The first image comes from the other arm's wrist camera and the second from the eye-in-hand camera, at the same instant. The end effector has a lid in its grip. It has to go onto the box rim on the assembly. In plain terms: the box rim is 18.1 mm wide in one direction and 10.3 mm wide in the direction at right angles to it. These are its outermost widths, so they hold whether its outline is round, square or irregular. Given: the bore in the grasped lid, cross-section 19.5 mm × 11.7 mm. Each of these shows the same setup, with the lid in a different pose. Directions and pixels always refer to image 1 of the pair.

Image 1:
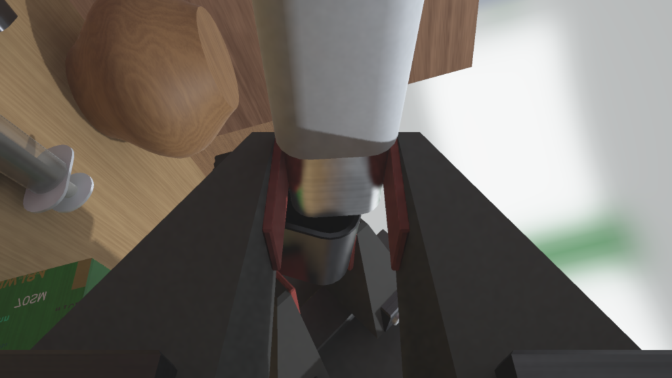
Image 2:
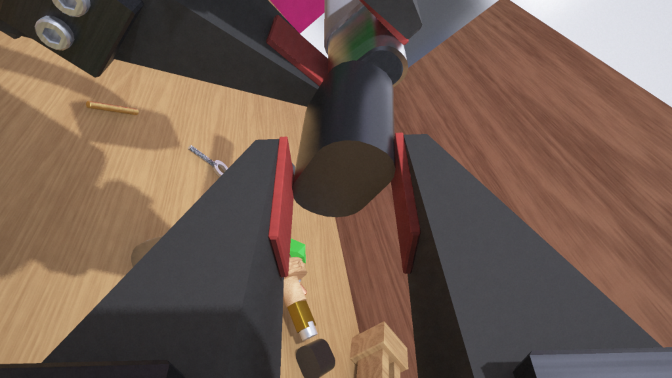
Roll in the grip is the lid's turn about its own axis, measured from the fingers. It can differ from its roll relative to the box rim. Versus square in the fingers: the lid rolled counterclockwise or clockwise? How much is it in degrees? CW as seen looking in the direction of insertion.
29.9 deg clockwise
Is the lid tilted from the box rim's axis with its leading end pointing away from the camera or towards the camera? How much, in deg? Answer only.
2.1 deg away
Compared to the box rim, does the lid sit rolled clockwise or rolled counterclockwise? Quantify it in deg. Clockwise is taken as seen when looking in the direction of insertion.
19.6 deg counterclockwise
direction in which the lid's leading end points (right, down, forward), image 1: [0.09, -0.60, -0.79]

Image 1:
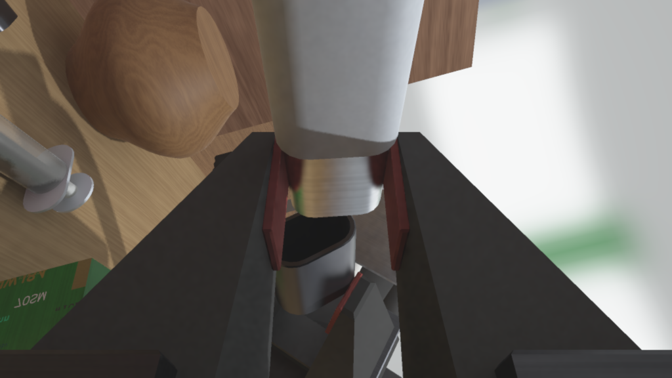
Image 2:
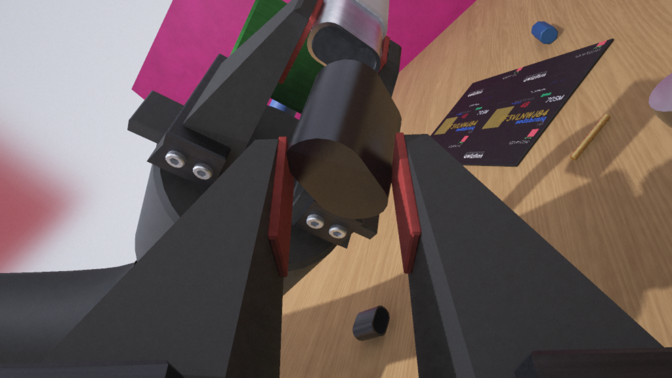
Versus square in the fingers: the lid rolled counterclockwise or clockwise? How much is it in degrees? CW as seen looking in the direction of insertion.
29.4 deg counterclockwise
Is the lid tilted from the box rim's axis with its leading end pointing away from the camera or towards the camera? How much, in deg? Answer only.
9.2 deg away
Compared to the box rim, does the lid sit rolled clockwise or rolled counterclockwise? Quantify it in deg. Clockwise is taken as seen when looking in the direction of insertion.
26.9 deg clockwise
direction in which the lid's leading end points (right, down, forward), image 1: [-0.02, -0.69, -0.72]

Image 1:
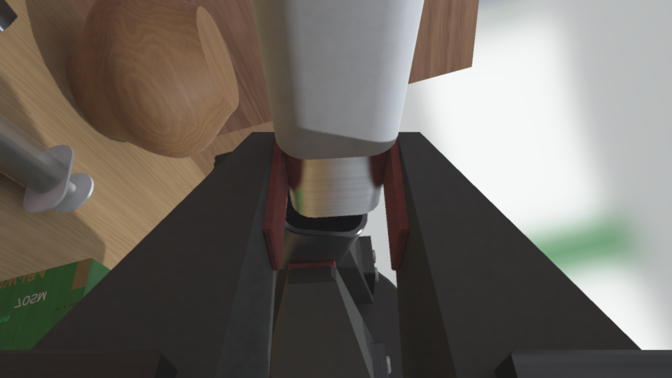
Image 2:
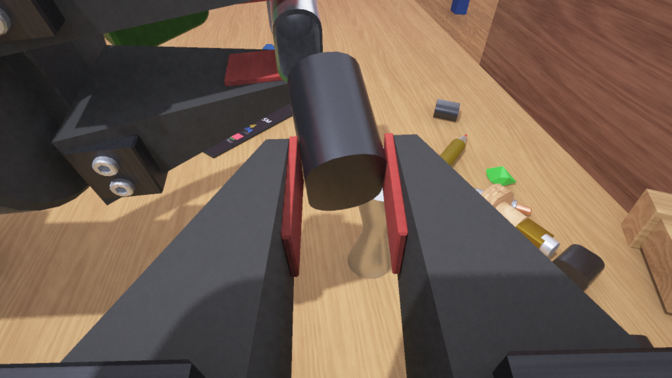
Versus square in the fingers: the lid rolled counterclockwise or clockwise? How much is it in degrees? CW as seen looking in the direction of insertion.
2.2 deg clockwise
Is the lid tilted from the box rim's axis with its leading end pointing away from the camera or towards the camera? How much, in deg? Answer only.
2.6 deg towards
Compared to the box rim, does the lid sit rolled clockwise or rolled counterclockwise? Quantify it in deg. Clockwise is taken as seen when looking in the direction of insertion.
1.8 deg counterclockwise
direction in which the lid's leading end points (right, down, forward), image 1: [0.25, -0.52, -0.82]

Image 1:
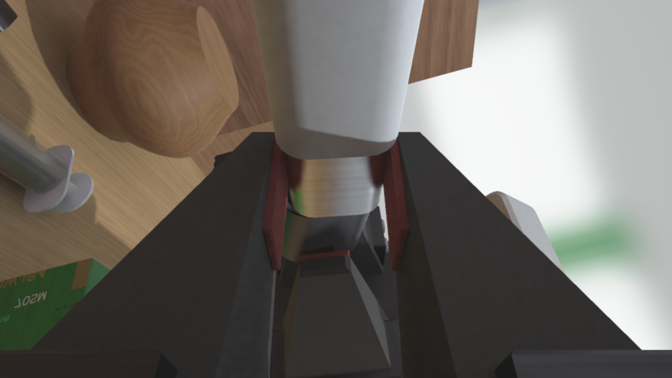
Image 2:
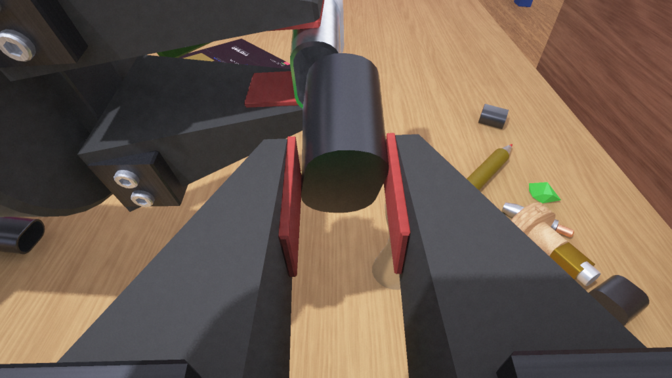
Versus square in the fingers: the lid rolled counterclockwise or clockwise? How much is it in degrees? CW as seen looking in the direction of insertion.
10.3 deg clockwise
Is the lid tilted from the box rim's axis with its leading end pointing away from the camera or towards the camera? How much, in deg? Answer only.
0.3 deg away
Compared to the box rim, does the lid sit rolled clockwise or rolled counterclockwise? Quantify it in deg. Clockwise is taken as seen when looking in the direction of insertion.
10.3 deg clockwise
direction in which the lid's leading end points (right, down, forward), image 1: [0.14, -0.57, -0.81]
